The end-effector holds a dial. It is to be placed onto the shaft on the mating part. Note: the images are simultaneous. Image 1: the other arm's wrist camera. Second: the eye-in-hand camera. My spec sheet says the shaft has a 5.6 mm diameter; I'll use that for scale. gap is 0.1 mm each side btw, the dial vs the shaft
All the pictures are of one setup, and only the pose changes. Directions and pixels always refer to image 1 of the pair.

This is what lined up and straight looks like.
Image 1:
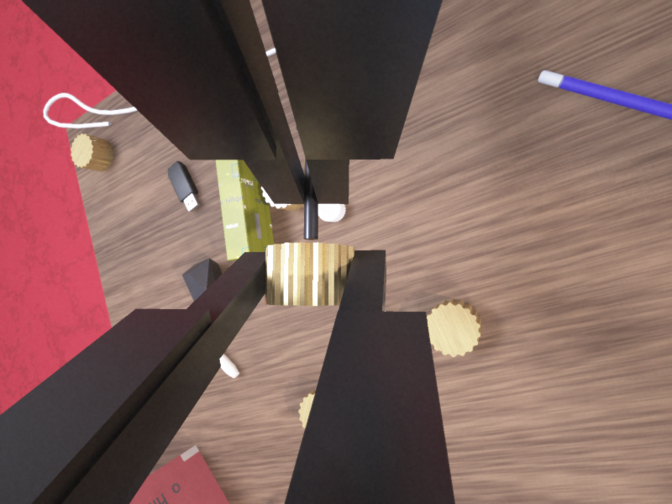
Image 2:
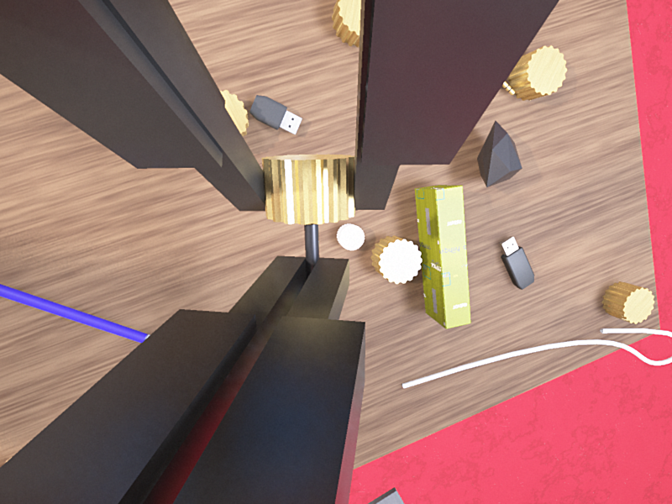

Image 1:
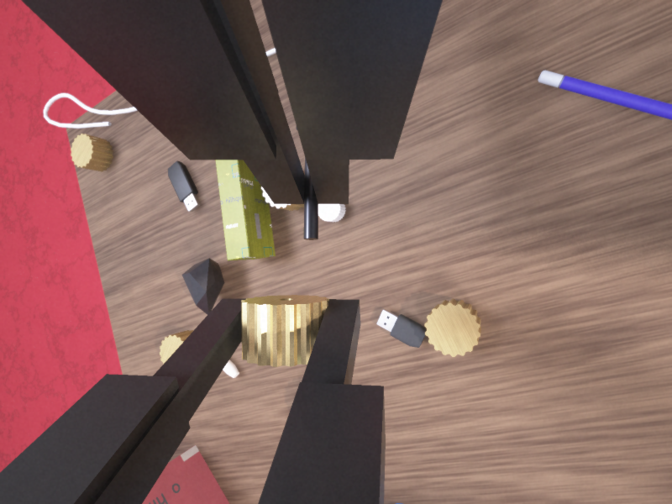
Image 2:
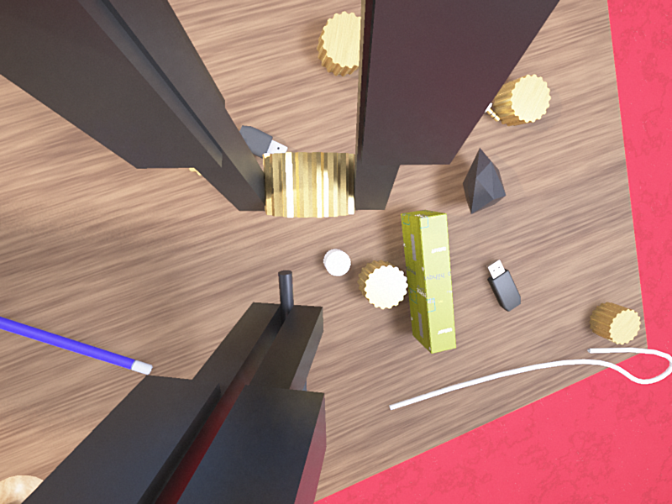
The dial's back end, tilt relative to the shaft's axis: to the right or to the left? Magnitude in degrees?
1.2° right
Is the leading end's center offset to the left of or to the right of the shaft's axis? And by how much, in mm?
9 mm left
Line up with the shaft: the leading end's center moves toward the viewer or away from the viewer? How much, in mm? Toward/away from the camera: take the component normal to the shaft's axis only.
6 mm toward
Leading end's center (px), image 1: [285, 299]
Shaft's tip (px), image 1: [310, 239]
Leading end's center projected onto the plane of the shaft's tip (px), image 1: [286, 240]
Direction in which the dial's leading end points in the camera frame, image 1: [-0.01, -1.00, 0.01]

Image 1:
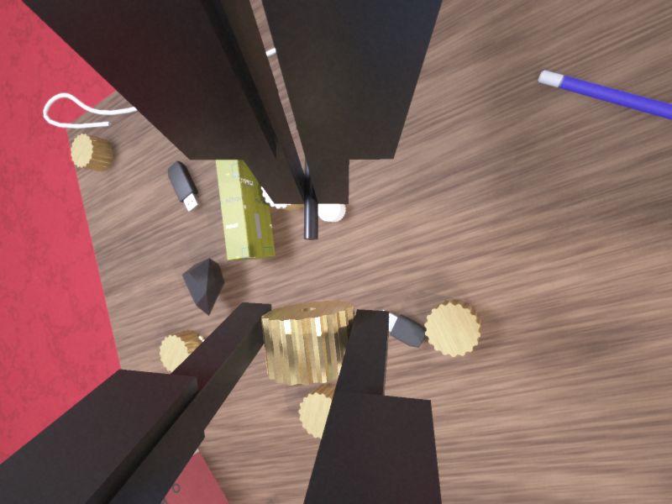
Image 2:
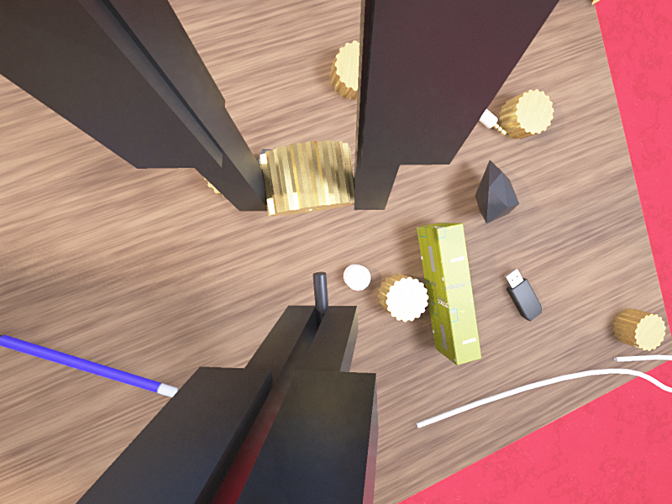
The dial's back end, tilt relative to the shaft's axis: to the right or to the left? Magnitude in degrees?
7.0° right
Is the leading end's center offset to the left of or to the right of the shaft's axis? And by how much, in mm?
1 mm left
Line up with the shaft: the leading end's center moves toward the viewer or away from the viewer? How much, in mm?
5 mm away
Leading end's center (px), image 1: [307, 309]
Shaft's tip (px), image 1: [310, 239]
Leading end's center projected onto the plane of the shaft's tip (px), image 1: [308, 237]
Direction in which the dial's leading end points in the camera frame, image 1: [-0.11, -0.99, -0.03]

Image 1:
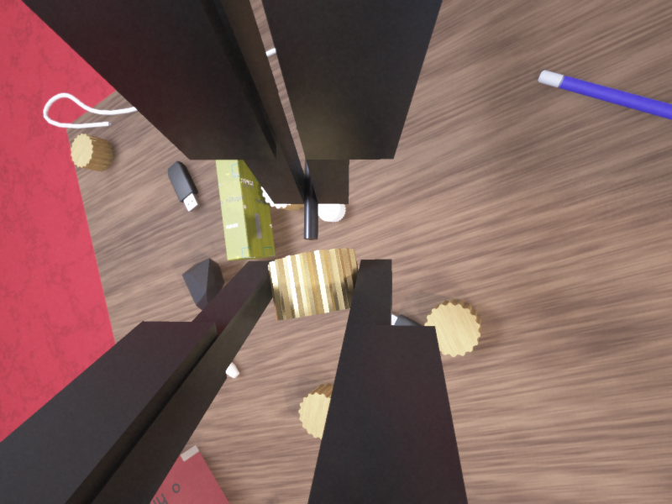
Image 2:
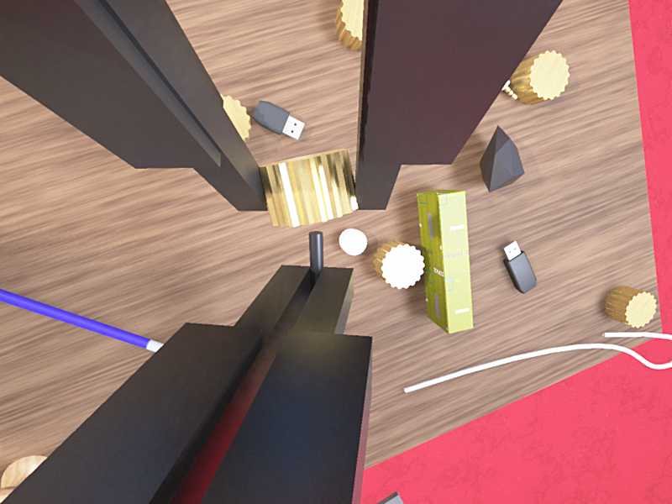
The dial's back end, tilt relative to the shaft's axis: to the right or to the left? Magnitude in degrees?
10.0° right
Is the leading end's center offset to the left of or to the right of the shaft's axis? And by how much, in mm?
0 mm
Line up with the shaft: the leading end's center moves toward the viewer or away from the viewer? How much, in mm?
1 mm toward
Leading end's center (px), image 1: [311, 257]
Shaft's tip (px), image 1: [310, 239]
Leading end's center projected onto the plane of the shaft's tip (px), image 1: [311, 239]
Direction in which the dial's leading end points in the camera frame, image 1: [-0.17, -0.98, 0.13]

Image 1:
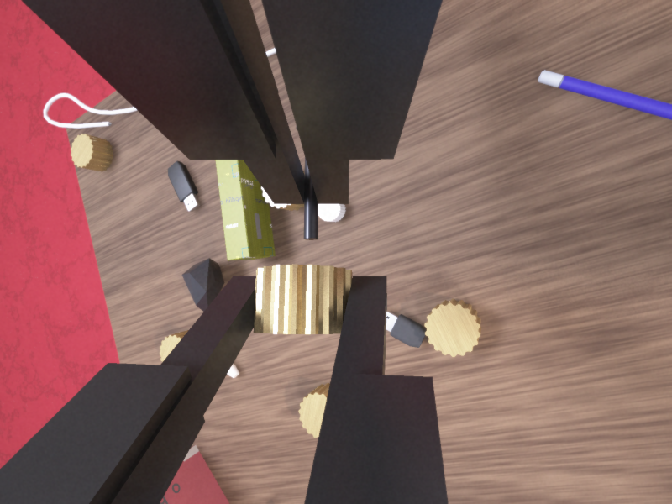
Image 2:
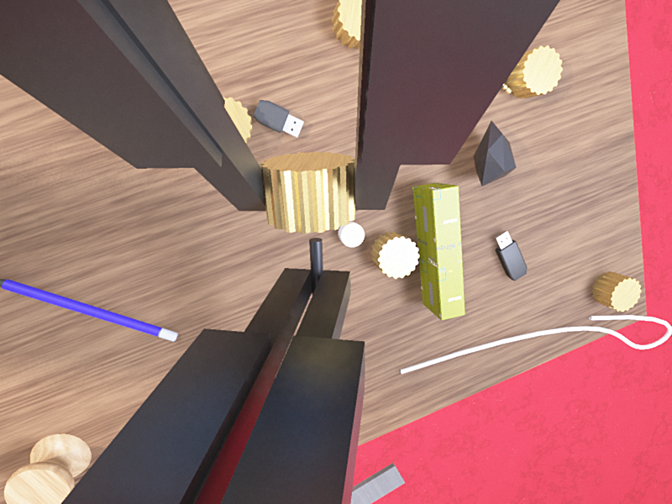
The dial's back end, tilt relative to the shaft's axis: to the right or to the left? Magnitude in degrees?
0.7° left
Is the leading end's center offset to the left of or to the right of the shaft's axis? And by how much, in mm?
2 mm left
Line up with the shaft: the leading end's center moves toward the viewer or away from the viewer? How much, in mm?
10 mm away
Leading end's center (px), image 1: [304, 271]
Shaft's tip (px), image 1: [310, 239]
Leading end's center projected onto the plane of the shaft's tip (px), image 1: [305, 235]
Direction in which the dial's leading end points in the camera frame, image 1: [0.01, -0.98, 0.18]
